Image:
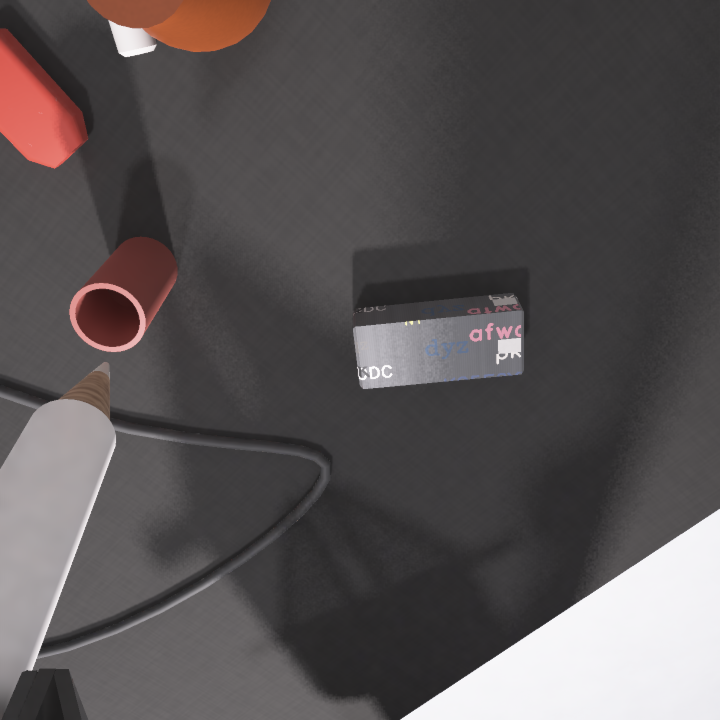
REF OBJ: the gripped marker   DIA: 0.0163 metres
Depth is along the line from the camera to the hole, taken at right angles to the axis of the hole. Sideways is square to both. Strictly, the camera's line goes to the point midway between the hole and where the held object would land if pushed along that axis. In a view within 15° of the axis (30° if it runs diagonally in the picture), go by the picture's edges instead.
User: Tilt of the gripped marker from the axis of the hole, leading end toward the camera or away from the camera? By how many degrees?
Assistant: away, 3°
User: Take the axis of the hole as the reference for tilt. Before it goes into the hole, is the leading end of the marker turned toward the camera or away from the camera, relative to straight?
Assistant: away
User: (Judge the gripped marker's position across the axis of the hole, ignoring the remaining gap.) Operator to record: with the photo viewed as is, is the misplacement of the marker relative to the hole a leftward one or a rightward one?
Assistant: Rightward
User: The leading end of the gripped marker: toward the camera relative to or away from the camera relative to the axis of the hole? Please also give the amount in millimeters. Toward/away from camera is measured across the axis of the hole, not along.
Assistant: toward, 5.7 mm
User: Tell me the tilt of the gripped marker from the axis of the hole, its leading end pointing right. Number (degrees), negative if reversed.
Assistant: -4
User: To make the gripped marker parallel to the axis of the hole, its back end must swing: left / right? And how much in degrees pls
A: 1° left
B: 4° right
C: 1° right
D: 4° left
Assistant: D
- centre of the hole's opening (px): x=107, y=318
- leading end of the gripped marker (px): x=105, y=365
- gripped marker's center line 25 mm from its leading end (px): x=77, y=425
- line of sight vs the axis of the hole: 31°
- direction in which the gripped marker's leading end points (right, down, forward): [-0.07, -0.46, 0.88]
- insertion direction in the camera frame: [0.02, -0.47, 0.88]
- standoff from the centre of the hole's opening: 27.0 mm
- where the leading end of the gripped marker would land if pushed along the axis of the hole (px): x=138, y=315
